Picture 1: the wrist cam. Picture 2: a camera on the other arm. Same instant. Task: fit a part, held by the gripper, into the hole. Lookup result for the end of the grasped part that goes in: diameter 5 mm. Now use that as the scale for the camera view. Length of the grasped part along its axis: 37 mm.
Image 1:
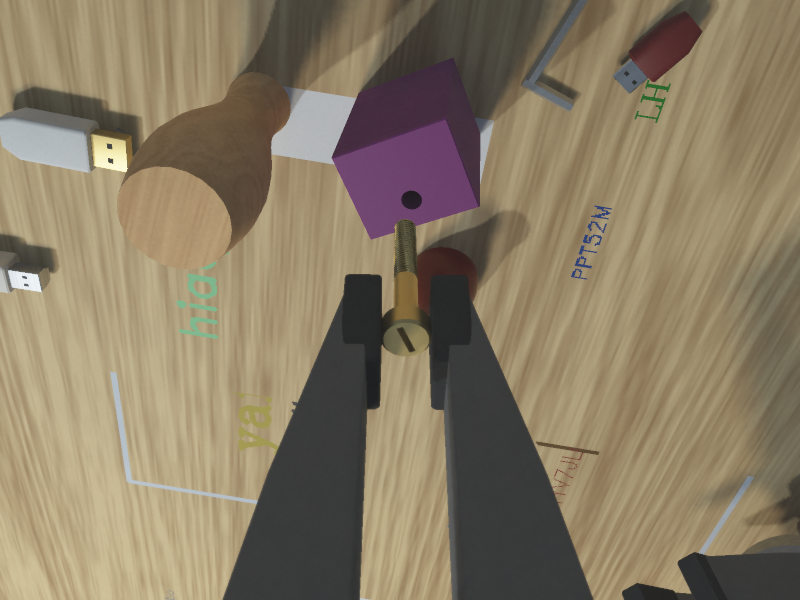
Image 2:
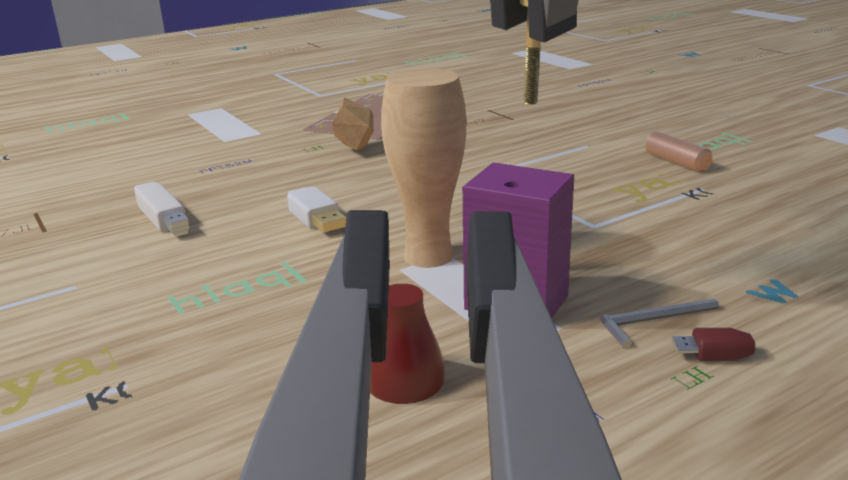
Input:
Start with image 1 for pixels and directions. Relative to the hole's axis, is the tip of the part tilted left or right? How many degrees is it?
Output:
6° left

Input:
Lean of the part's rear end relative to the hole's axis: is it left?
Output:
No

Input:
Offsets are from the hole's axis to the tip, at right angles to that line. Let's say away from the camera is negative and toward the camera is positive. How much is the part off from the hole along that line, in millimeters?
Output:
+7.4 mm

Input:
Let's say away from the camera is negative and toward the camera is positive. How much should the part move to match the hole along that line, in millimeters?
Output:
-7.4 mm

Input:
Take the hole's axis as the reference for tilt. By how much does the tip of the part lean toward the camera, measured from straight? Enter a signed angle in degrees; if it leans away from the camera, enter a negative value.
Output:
3°

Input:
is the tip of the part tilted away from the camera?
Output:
no

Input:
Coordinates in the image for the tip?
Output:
(405, 227)

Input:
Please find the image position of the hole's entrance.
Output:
(411, 200)

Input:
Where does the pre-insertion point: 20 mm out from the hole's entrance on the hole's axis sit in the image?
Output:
(404, 238)

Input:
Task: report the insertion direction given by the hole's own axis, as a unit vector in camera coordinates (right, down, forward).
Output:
[0.10, -0.58, 0.81]

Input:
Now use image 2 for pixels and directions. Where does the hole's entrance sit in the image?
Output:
(512, 184)

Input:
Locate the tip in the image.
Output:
(530, 102)

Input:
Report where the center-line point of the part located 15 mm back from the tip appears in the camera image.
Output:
(532, 58)

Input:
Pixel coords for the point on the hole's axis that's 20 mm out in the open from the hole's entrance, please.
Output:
(512, 128)

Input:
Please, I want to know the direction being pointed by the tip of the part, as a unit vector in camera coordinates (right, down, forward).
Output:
[0.02, 0.84, 0.53]

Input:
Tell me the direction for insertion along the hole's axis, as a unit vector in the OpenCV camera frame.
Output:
[0.03, 0.90, 0.43]

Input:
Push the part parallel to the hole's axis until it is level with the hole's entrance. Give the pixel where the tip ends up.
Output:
(528, 179)

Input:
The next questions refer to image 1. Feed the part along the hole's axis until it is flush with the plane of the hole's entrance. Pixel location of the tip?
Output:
(414, 174)
